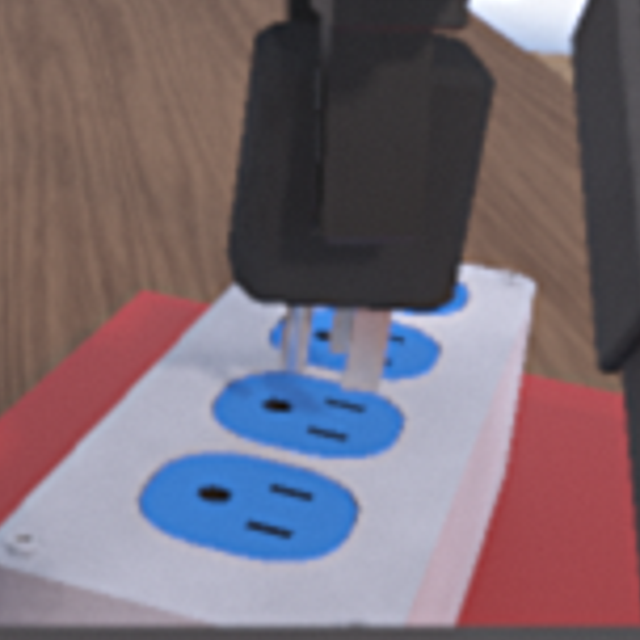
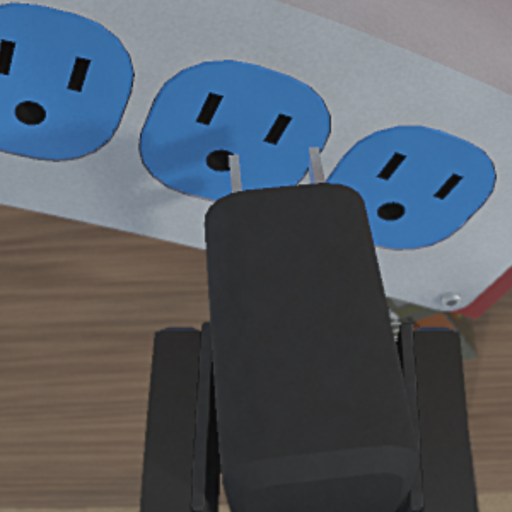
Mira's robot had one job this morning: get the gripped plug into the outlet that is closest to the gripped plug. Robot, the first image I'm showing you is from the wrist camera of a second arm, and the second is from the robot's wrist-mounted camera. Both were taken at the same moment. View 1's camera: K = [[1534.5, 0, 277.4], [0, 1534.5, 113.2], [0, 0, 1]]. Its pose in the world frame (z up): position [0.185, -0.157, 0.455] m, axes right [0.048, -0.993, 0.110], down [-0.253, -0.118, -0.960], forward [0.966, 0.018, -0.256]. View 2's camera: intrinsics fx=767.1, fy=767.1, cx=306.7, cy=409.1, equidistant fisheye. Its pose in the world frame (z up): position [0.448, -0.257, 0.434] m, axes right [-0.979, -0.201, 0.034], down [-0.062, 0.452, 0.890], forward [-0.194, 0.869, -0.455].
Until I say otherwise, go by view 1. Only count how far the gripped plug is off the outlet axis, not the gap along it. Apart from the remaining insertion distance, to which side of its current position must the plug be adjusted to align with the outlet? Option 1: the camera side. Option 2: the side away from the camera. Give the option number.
2

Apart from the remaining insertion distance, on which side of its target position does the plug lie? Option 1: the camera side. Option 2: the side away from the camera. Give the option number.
1

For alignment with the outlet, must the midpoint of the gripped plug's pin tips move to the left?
Yes

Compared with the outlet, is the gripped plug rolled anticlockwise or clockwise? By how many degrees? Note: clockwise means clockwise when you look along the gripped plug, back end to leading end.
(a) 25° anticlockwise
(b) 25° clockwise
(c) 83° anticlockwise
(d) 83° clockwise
a

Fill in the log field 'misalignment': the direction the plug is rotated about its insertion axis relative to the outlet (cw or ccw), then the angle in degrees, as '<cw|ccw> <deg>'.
ccw 25

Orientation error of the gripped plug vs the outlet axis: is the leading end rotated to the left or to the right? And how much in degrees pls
Left, 2°

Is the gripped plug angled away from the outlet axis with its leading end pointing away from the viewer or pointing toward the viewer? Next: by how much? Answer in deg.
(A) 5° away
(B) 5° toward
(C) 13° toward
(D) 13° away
A

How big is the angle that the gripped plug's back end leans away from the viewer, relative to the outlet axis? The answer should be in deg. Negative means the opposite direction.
-5
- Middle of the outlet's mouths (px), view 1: (308, 412)
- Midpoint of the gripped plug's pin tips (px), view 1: (324, 369)
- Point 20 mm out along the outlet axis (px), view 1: (321, 309)
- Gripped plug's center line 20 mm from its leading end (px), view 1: (340, 266)
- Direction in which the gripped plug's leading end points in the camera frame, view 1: [-0.13, 0.93, 0.34]
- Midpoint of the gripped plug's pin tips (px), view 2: (275, 185)
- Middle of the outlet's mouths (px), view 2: (233, 139)
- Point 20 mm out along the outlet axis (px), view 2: (229, 223)
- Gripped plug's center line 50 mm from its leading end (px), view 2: (313, 460)
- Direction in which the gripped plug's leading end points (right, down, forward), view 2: [-0.12, -0.88, 0.46]
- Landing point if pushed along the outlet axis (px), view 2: (274, 137)
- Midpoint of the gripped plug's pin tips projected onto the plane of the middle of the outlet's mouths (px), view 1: (316, 432)
